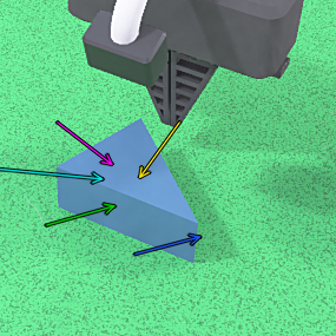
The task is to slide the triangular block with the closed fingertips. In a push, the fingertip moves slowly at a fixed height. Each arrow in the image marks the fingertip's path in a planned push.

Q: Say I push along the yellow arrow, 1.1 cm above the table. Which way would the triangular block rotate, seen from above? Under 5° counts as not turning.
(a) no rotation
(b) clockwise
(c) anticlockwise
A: c
